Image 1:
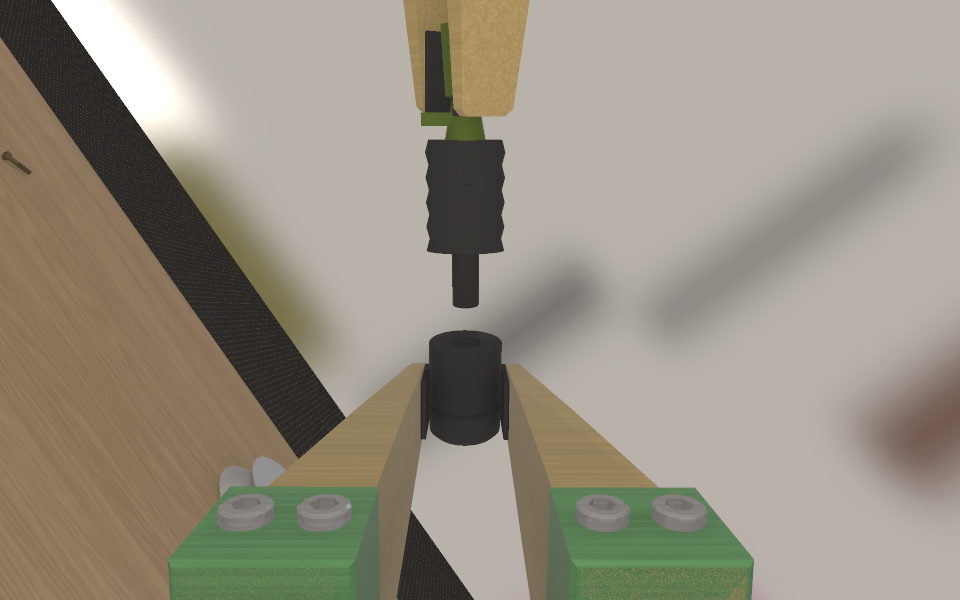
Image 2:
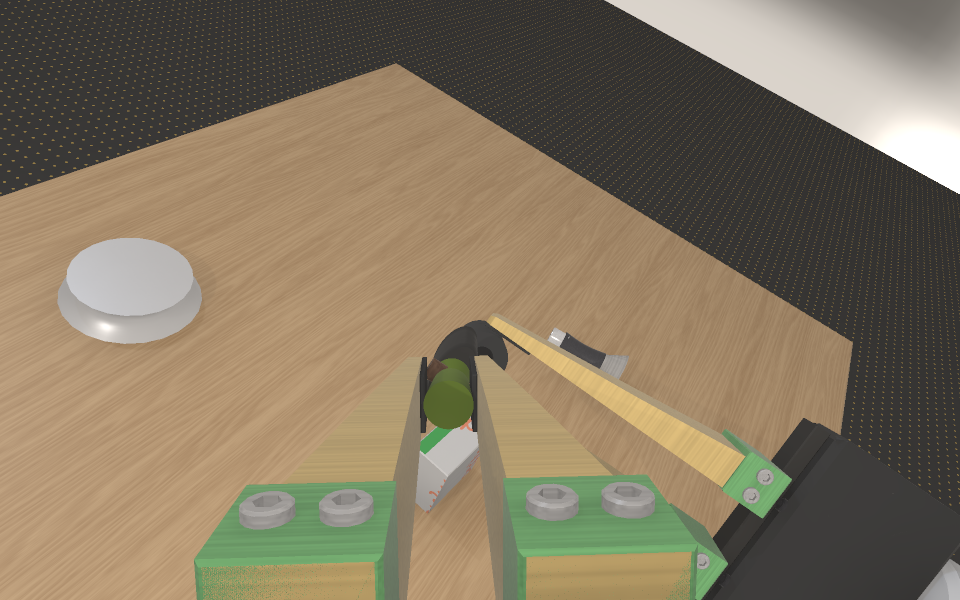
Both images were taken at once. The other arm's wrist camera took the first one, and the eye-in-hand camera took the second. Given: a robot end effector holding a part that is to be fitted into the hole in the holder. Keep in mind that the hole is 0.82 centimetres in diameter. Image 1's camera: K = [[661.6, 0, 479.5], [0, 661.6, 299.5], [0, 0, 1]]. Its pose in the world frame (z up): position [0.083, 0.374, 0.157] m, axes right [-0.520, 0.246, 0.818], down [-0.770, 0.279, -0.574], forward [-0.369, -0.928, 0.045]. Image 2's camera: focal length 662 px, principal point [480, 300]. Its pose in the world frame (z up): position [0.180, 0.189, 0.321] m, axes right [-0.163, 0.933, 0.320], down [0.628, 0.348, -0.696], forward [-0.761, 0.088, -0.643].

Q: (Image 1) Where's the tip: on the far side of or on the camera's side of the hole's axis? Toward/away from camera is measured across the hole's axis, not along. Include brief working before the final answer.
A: Image 1: tip at [465, 305], hole at [465, 342]
Image 2: tip at [455, 344], hole at [481, 357]
Let g be the gap along the axis, d the offset away from image 1's camera, and s the offset to the right in image 1
s ≈ -0.1 mm
In image 1 it looks 10.1 mm out along the axis: 0.94 g + 0.34 d = 10.1
In image 2 it looks -6.1 mm out along the axis: 0.23 g - 0.68 d - 0.69 s = -6.1
Solving: g = 6.6 mm, d = 11.3 mm
Answer: far side
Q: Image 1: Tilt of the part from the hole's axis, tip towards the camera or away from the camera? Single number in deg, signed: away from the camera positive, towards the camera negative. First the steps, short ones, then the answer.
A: Tip at [465, 305]
30 mm back along its center line: [465, 193]
If it were straight, that would be at [466, 194]
The difference has a component of 0.4 px away from the camera
At about 0.5 px/mm, that's 0.4 / 0.5 = 0.8 mm
Its back end leans asin(0.8 / 30) = 2° that way, so its tip points towards the camera
Answer: -2
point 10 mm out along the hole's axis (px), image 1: [465, 305]
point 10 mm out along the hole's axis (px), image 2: [483, 364]
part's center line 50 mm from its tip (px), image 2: [451, 382]
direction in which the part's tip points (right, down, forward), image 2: [-0.01, -0.14, 0.99]
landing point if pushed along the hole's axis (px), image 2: [455, 340]
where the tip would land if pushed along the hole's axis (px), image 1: [465, 327]
